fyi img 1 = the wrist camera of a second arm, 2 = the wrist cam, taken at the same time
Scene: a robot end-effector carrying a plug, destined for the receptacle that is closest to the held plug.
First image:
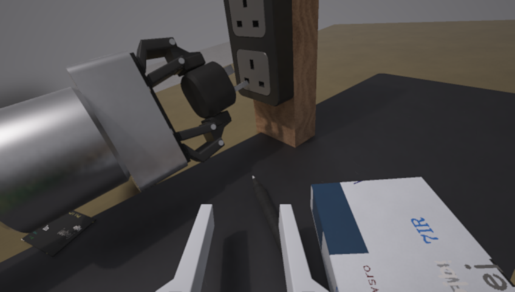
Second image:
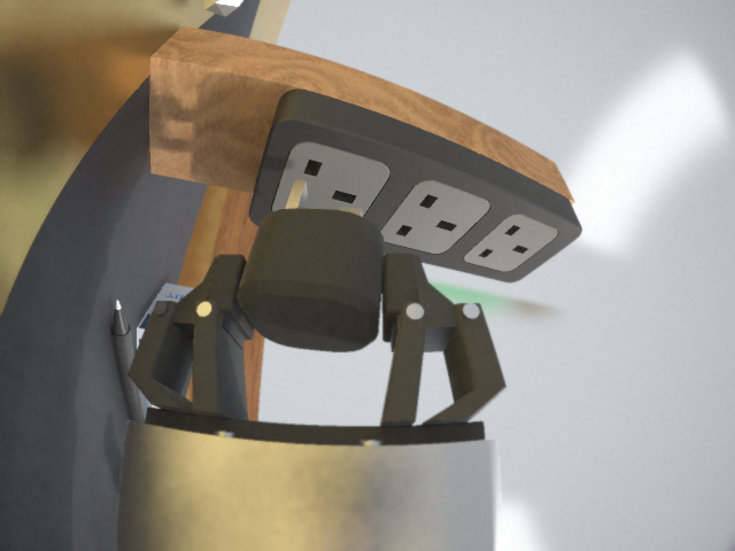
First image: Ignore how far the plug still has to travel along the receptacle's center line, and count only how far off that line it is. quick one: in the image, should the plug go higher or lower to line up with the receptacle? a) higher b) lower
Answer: b

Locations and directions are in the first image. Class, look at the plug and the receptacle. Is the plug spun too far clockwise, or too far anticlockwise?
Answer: anticlockwise

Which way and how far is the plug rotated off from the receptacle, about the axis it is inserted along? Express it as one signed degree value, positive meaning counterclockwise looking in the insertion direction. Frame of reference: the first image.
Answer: +23.9°

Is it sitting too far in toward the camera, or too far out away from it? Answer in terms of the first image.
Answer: Too far out away from it

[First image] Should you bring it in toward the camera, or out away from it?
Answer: In toward the camera

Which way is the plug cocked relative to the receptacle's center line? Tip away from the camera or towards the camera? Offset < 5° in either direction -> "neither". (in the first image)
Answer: neither
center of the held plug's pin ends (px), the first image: (235, 76)
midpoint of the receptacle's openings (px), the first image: (252, 72)
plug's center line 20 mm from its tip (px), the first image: (219, 85)
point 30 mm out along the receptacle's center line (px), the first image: (227, 81)
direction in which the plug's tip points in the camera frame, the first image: [0.72, -0.54, 0.44]
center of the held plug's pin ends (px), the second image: (330, 209)
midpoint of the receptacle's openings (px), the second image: (327, 192)
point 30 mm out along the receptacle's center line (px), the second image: (324, 252)
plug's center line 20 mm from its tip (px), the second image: (322, 252)
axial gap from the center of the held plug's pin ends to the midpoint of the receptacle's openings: 15.2 mm
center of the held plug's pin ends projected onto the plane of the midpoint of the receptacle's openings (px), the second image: (331, 180)
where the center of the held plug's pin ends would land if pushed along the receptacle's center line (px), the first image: (248, 71)
